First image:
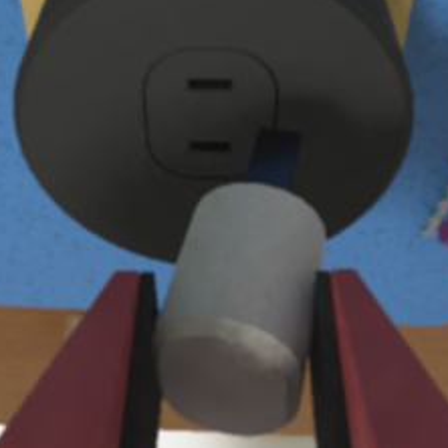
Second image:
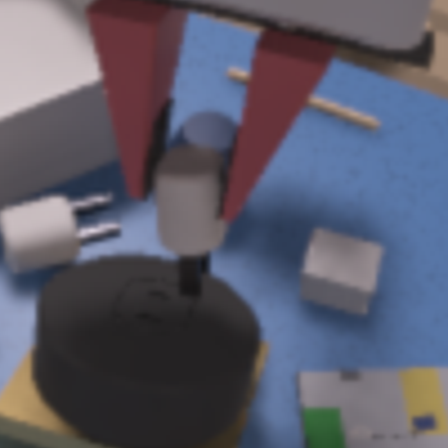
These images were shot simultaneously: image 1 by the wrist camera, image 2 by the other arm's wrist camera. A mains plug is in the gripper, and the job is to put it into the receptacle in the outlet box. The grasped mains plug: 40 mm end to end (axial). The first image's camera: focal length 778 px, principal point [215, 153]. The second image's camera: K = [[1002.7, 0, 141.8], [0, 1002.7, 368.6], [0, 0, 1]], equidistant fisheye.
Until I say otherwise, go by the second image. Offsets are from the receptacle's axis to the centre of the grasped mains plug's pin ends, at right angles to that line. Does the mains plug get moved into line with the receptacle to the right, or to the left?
left
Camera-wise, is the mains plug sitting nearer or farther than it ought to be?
nearer
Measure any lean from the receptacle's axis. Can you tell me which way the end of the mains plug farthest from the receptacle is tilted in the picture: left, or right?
Left
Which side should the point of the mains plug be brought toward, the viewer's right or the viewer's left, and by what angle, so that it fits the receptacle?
The viewer's left, 12.4°
